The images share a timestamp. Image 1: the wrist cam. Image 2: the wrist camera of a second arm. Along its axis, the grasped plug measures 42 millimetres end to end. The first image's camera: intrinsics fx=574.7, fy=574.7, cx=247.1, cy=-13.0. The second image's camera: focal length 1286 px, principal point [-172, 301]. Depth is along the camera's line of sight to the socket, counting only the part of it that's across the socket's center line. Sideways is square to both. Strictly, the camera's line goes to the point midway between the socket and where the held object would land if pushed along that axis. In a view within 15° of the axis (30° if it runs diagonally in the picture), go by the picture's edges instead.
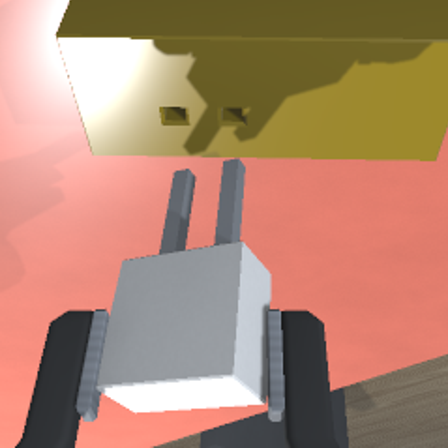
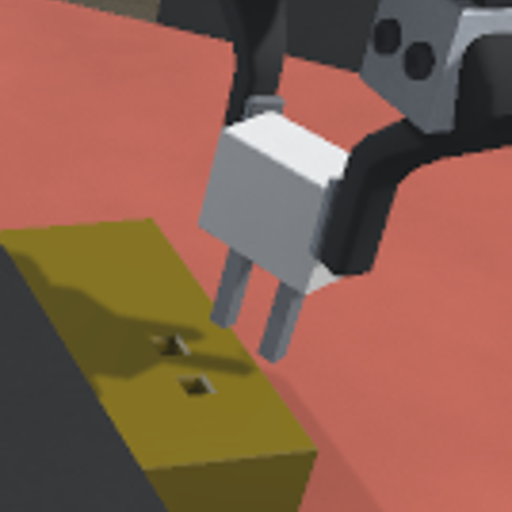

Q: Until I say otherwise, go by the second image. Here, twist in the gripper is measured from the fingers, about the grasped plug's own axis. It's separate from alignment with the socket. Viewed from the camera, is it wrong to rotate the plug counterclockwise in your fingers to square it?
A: Yes
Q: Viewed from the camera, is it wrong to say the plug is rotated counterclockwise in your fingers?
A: No
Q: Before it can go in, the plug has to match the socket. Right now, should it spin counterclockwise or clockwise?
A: clockwise
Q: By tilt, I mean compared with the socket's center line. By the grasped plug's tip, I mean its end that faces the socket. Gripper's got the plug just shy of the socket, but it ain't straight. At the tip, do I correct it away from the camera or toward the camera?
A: Toward
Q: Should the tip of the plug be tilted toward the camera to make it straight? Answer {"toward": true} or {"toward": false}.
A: {"toward": true}
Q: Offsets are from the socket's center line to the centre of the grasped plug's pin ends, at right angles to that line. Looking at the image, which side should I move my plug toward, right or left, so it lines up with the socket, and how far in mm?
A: Left, 10 mm
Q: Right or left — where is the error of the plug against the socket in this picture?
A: Right
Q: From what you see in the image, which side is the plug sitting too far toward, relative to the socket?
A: The right
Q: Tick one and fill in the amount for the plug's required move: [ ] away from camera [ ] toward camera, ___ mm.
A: Toward camera, 8 mm
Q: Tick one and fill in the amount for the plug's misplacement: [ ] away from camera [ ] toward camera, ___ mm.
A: Away from camera, 8 mm
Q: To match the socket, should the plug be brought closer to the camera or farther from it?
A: Closer
